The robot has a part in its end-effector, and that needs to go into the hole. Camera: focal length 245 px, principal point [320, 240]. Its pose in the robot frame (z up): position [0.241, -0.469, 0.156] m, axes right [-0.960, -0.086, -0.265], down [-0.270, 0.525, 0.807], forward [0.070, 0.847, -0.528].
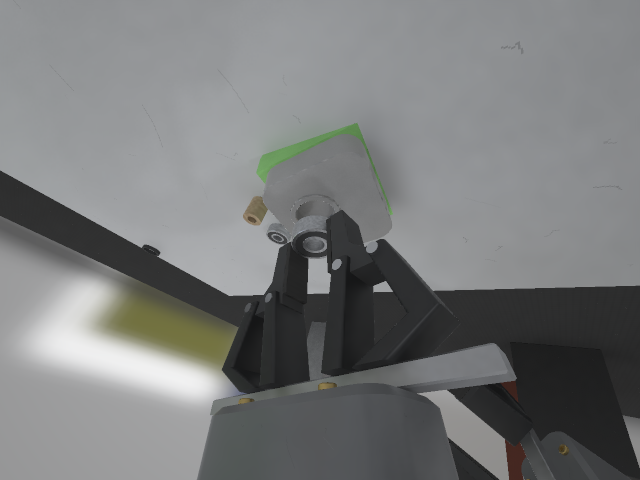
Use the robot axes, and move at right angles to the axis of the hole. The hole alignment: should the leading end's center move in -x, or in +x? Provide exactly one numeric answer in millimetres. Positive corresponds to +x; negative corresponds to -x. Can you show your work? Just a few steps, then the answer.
Move right ≈ 0.0 mm, along [-0.96, -0.06, -0.26]
Move away from the camera ≈ 11.3 mm, along [-0.10, 0.98, 0.14]
x: 0.0 × -0.96 + 11.3 × -0.1 = -1.1 mm
Final answer: -1.1
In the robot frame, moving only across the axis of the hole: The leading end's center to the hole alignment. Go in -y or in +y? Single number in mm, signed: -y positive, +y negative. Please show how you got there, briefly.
Move right ≈ 0.0 mm, along [-0.96, -0.06, -0.26]
Move away from the camera ≈ 11.3 mm, along [-0.10, 0.98, 0.14]
y: 0.0 × -0.06 + 11.3 × 0.98 = 11.1 mm
Final answer: -11.1
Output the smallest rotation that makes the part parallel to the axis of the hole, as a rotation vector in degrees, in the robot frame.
[0, 0, 0]
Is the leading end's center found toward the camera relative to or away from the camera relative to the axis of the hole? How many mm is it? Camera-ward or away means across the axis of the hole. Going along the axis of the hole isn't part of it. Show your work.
Leading end at [315, 232], hole at [315, 216]
Gap along the axis ≈ 24.1 mm
Pushed straight in, it lands at [316, 201]
Its miss has a component of 14.1 px toward the camera
Scale that way ≈ 1.25 px/mm
Offset = 14.1 / 1.25 = 11.3 mm
Final answer: Toward, 11.3 mm
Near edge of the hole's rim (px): [316, 200]
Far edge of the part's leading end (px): [315, 246]
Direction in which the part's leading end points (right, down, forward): [0.00, -0.75, 0.66]
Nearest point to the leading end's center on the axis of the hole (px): [315, 245]
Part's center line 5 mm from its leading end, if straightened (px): [315, 239]
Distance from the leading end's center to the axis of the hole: 11.3 mm
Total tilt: 0°
